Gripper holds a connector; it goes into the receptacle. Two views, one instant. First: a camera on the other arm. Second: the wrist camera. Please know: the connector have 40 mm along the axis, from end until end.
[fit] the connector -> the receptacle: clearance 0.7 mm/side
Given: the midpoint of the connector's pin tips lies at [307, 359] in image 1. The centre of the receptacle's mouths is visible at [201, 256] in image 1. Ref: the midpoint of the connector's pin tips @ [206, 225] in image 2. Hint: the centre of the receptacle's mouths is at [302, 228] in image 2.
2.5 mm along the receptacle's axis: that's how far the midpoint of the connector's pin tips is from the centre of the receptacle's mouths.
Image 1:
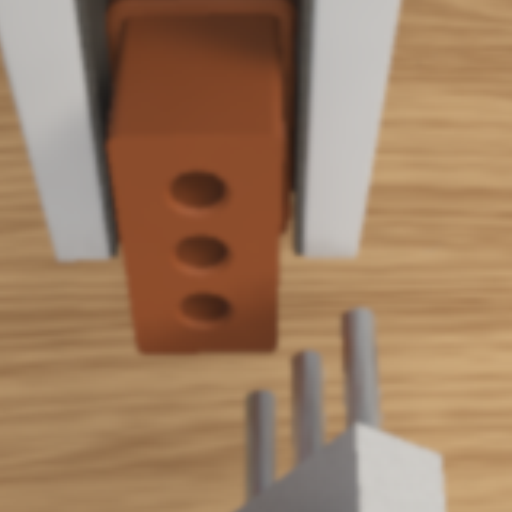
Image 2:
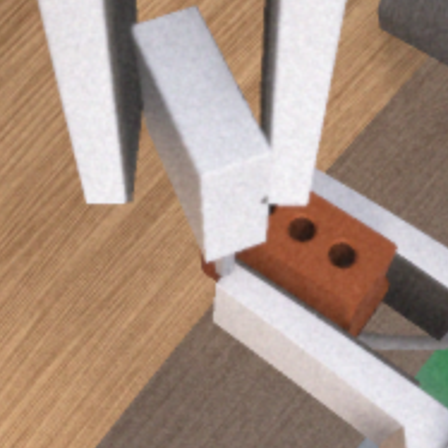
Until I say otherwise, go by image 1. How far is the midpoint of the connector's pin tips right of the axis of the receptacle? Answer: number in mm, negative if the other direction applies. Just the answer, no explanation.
9.7
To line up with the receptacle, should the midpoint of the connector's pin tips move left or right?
left
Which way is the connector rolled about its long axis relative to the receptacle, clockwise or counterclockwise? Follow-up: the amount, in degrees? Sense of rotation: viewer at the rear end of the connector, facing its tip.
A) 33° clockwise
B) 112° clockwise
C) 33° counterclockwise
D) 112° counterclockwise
A
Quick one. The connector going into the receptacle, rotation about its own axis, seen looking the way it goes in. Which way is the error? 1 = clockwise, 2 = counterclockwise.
1
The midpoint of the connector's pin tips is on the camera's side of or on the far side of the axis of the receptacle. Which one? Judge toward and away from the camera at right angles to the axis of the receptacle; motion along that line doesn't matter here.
far side
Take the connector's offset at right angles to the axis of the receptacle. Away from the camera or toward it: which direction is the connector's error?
Away from the camera.
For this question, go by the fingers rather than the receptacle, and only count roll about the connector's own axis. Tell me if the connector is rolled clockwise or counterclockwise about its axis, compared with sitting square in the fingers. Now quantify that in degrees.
23° counterclockwise
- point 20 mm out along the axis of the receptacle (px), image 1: [195, 445]
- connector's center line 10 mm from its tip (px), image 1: [309, 448]
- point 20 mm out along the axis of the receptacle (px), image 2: [313, 170]
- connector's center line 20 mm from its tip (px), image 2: [202, 165]
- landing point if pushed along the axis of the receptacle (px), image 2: [206, 232]
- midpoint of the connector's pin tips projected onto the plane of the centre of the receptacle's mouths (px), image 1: [306, 339]
